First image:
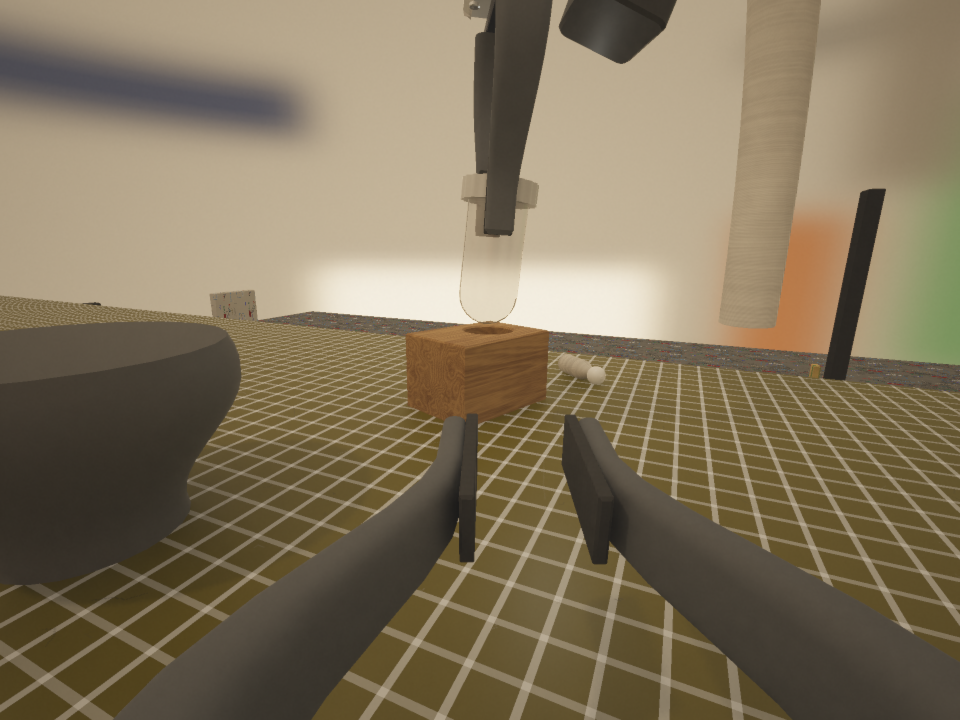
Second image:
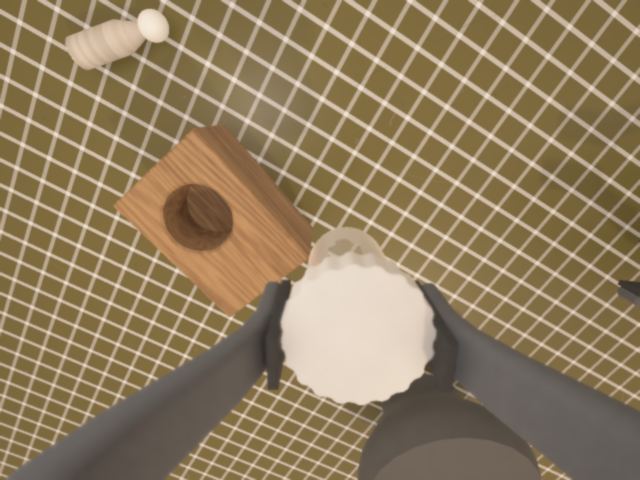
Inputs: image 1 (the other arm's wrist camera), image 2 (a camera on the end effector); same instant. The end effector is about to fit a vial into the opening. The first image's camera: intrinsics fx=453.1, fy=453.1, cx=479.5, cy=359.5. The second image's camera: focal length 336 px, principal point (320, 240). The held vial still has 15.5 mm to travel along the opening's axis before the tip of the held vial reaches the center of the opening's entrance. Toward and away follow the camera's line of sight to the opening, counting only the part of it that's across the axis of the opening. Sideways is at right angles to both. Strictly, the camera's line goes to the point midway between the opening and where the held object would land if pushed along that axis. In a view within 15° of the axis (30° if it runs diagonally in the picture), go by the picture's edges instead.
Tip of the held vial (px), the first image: (484, 323)
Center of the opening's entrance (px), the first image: (488, 329)
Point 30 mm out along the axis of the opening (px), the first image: (488, 283)
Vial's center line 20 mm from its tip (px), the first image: (489, 283)
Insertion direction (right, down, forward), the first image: [-0.01, 0.97, 0.24]
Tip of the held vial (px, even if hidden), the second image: (344, 254)
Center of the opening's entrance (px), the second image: (197, 219)
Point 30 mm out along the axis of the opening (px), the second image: (168, 242)
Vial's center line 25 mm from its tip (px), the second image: (347, 274)
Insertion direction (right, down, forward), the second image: [0.01, -0.35, 0.94]
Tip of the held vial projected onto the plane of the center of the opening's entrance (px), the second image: (342, 241)
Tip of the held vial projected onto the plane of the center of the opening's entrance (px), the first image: (484, 353)
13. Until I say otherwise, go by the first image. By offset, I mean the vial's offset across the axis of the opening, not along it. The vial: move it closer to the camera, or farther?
Farther
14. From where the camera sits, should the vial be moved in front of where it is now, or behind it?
behind
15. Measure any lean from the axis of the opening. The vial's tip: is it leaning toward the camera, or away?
toward
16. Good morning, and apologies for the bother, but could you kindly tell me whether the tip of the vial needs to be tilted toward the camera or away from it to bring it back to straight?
Away
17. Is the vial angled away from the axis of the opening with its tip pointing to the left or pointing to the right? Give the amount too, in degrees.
Left, 6°
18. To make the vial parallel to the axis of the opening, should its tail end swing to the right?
No
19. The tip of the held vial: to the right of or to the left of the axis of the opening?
Left
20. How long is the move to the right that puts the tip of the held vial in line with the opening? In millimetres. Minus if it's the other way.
2.0
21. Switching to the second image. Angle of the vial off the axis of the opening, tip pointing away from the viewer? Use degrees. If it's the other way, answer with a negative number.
5
